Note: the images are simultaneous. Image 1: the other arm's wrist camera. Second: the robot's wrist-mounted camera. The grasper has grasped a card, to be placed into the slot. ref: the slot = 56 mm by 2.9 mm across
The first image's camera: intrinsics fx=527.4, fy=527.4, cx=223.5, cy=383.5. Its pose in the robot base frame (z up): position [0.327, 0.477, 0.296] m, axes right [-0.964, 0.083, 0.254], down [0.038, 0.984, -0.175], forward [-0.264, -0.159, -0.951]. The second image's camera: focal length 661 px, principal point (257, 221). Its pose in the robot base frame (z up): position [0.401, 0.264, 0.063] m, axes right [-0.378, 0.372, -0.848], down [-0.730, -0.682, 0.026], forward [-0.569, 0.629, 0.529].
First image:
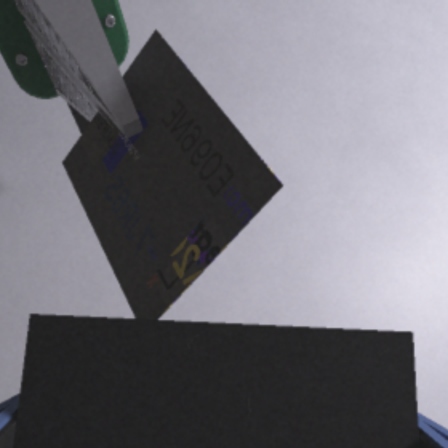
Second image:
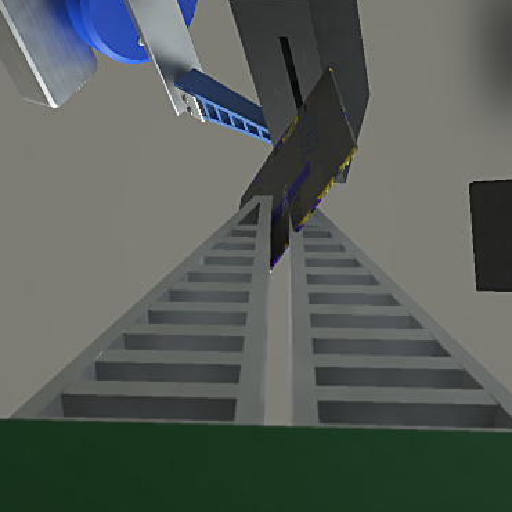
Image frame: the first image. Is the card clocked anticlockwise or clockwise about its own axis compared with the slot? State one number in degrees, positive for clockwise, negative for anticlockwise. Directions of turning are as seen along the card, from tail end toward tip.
41

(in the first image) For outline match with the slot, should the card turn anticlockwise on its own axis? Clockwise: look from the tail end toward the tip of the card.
Yes

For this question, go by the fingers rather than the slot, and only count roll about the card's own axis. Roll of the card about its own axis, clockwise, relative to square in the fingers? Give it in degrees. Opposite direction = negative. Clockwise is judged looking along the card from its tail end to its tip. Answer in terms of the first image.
32

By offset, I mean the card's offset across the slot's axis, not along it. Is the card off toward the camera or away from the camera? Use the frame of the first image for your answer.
away from the camera

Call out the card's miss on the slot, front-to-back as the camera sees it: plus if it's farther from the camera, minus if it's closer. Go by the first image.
+1.0 mm

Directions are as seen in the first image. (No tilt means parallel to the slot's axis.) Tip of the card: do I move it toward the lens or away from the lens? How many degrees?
Away from the lens, 21°

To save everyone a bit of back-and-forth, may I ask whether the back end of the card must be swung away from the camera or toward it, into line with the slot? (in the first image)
Toward

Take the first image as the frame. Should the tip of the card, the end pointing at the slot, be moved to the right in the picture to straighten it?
No

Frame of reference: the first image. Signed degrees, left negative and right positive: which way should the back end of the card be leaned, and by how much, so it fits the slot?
+26°
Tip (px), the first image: (208, 265)
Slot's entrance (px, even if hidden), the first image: (222, 343)
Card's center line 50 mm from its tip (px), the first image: (142, 158)
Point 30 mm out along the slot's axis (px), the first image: (226, 233)
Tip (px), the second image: (283, 135)
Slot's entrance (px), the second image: (299, 102)
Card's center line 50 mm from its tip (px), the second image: (283, 189)
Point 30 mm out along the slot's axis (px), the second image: (276, 163)
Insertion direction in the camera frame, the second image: [0.28, -0.77, 0.57]
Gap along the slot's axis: 21.3 mm
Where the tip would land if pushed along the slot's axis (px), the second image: (299, 93)
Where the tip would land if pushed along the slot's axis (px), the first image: (204, 344)

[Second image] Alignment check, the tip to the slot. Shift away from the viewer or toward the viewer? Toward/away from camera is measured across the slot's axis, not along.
Away
